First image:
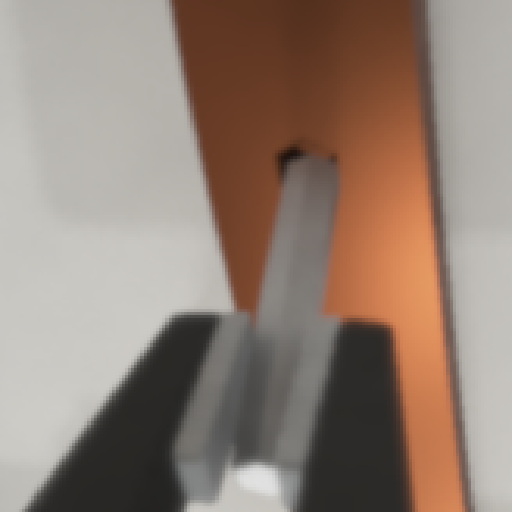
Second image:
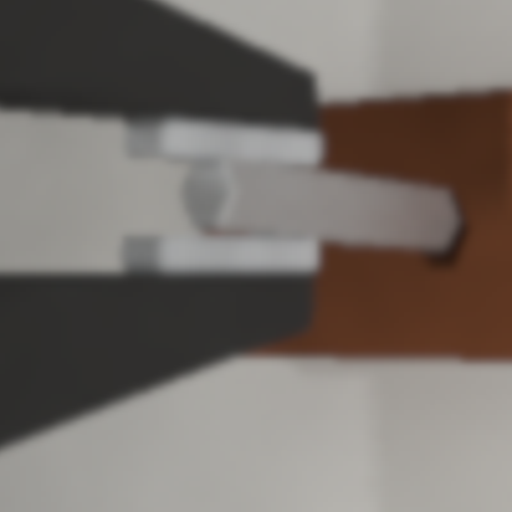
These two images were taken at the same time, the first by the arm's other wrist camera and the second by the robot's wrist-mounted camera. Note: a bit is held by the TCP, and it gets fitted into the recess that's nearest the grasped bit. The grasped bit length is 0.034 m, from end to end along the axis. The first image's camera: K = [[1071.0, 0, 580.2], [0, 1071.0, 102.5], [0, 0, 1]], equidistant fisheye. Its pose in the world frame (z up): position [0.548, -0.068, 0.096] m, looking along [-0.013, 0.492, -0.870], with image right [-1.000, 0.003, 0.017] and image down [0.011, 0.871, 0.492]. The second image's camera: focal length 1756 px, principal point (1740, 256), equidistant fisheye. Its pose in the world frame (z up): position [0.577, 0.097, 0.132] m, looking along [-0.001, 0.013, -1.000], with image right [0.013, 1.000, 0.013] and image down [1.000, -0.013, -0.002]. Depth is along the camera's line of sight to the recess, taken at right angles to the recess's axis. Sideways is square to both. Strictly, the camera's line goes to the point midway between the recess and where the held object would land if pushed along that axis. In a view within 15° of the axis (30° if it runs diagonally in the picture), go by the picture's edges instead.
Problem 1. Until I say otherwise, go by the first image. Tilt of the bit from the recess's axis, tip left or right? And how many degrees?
Left, 6°
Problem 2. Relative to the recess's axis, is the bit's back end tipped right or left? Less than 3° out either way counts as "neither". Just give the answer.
Right
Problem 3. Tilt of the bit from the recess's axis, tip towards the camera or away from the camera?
Towards
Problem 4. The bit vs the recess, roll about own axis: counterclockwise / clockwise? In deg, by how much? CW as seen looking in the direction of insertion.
Clockwise, 1°
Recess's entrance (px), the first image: (307, 169)
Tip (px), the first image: (315, 172)
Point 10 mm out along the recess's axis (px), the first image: (286, 229)
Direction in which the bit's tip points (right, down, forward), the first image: [-0.05, -0.65, 0.76]
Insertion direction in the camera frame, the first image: [-0.02, -0.49, 0.87]
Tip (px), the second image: (435, 219)
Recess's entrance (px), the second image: (440, 230)
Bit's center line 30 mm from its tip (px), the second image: (238, 196)
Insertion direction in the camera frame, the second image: [-0.01, 0.00, 1.00]
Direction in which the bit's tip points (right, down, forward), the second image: [-0.20, 0.04, 0.98]
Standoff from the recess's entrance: 0.6 mm
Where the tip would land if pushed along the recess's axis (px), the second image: (439, 219)
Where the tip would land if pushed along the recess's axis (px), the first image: (316, 169)
